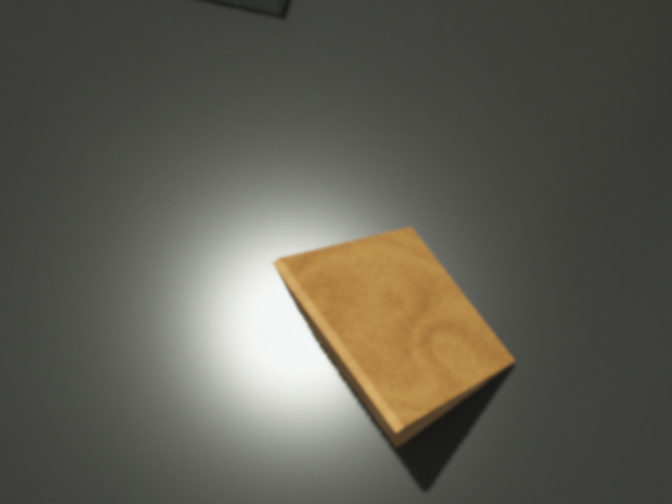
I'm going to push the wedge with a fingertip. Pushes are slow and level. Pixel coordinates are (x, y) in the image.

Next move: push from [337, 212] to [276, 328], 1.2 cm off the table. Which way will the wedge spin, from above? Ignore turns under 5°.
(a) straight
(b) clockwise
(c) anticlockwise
c
